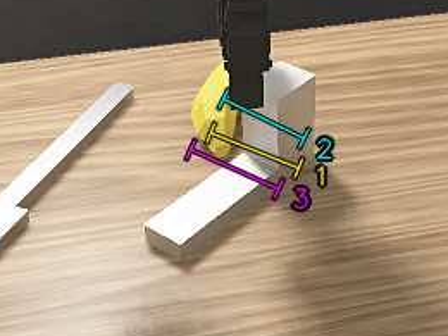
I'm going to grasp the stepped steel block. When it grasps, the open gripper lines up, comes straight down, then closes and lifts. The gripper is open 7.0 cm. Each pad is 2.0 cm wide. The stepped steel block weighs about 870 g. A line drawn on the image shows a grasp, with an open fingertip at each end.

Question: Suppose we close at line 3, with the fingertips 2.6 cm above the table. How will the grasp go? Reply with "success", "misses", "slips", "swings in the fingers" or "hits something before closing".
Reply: misses
